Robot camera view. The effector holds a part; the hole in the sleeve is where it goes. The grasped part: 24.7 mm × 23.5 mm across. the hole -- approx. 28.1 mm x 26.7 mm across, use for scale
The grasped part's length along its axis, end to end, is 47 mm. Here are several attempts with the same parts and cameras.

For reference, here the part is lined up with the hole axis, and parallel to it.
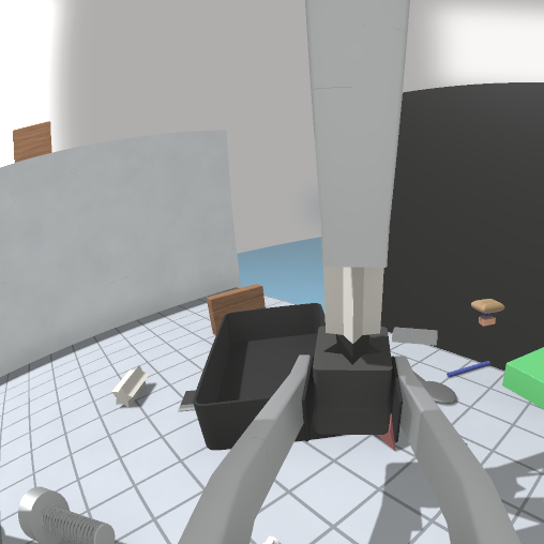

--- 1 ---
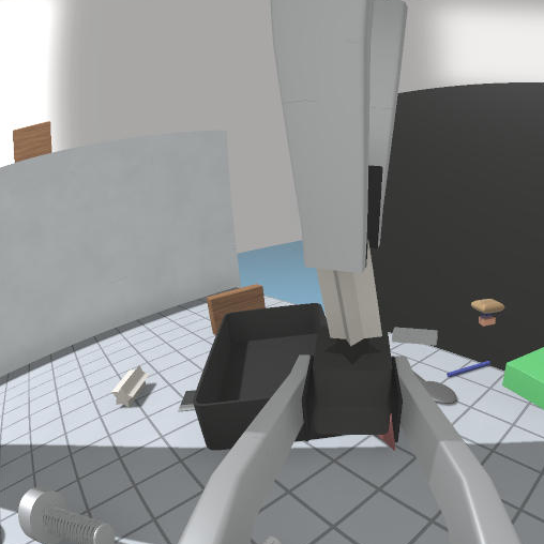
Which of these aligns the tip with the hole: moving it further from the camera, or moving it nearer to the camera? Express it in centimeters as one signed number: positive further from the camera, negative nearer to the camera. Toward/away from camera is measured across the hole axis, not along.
0.02

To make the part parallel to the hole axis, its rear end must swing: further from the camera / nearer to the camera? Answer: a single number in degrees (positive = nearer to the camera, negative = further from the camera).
8

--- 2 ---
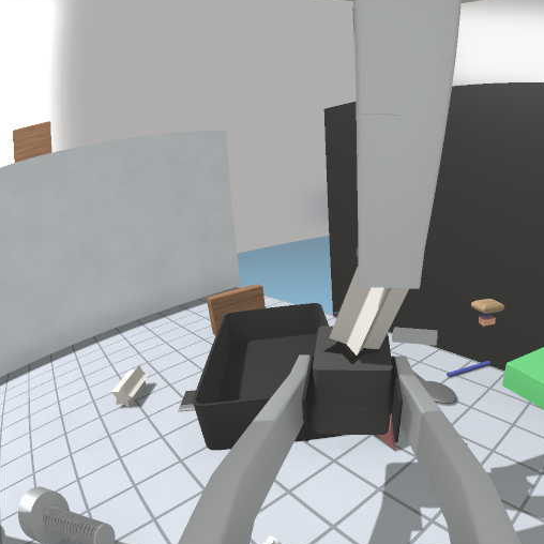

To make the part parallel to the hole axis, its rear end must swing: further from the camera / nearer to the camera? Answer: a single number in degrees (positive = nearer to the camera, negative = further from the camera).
-1

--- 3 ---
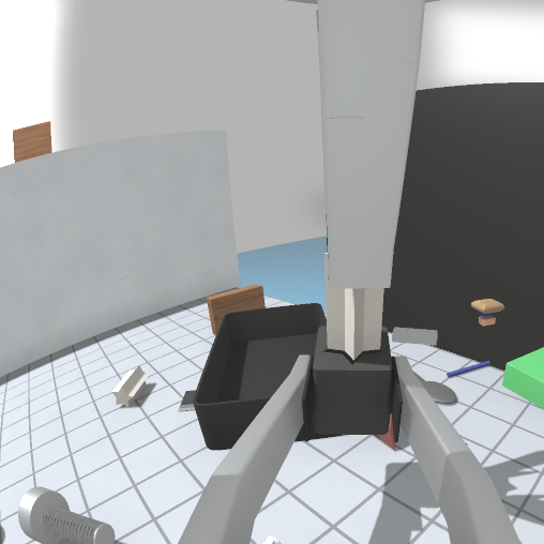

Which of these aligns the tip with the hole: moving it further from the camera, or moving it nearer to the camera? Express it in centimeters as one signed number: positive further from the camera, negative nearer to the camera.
-0.05

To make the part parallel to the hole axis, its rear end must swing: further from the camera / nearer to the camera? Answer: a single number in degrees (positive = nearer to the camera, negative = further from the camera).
0

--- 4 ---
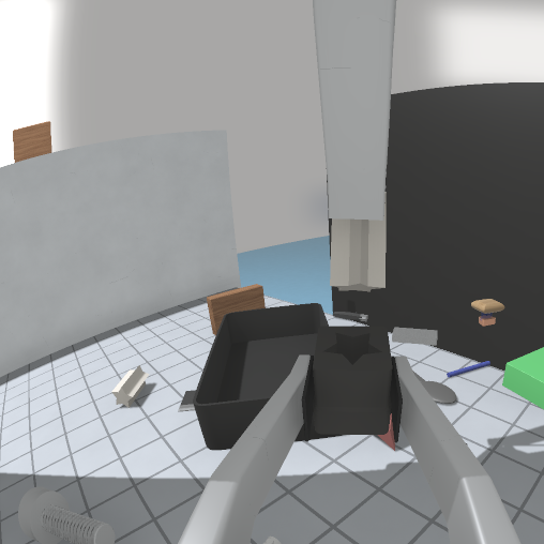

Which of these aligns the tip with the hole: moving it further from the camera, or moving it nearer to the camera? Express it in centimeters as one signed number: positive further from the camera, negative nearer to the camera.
-0.73

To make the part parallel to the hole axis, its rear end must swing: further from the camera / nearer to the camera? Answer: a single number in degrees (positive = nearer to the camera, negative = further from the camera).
34

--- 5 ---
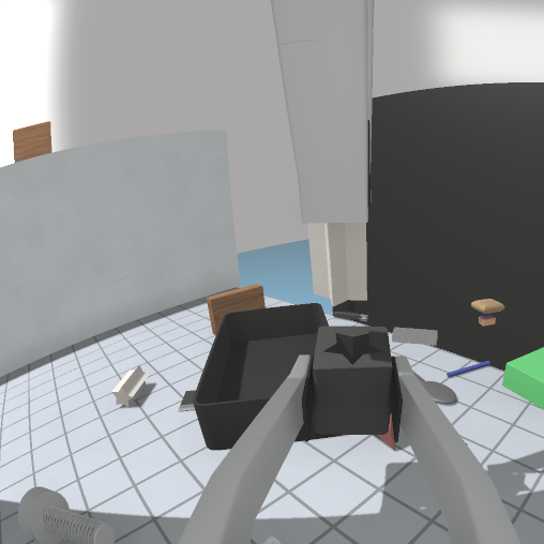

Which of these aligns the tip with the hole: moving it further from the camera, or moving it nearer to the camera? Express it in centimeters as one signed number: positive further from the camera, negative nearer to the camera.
-0.44

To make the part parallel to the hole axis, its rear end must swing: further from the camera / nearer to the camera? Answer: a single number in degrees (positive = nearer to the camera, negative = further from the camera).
-1

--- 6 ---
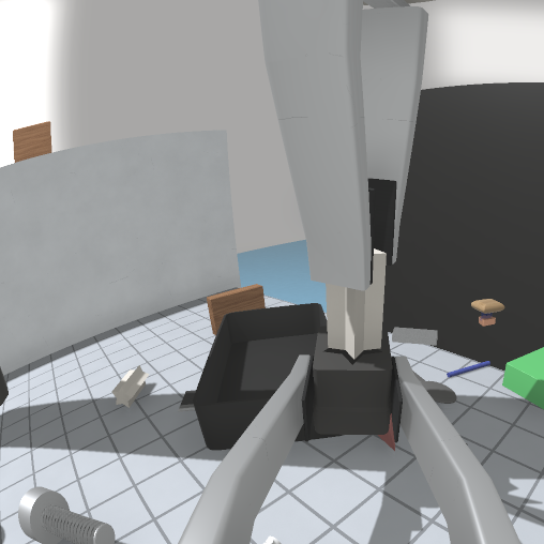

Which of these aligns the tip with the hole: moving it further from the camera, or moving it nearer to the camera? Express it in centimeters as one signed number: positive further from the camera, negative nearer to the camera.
-0.04

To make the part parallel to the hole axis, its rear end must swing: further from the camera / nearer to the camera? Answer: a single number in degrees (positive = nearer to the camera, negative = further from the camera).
0

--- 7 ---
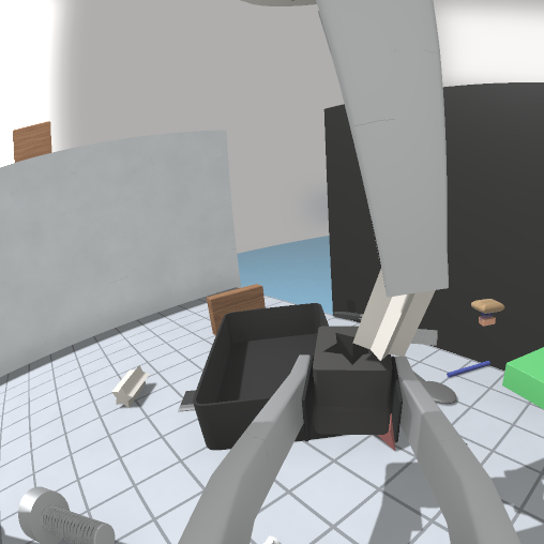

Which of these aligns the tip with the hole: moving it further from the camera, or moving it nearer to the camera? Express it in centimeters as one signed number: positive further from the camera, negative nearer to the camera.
0.54

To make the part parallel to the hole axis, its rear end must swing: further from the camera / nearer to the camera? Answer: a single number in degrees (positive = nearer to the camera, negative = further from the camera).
3
